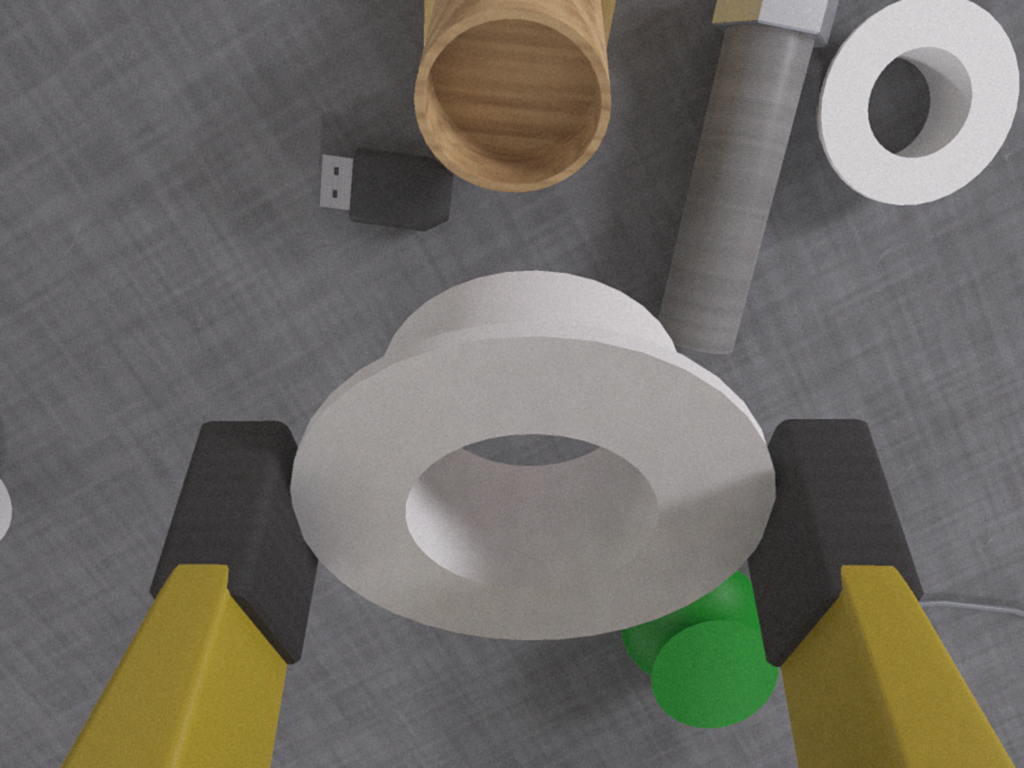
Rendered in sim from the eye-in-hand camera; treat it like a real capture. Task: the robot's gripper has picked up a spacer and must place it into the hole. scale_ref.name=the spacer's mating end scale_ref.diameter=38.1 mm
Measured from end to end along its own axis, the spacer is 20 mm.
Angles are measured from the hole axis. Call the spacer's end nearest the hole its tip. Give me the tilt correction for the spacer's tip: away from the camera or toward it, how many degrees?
Toward the camera, 6.2°
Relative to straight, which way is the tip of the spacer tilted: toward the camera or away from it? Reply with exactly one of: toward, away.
away
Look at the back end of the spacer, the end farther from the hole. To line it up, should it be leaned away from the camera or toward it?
Away
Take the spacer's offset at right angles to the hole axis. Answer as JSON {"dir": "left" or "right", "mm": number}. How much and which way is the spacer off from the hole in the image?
{"dir": "right", "mm": 4.8}
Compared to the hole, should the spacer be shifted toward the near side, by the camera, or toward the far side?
Toward the far side, 10.9 mm.
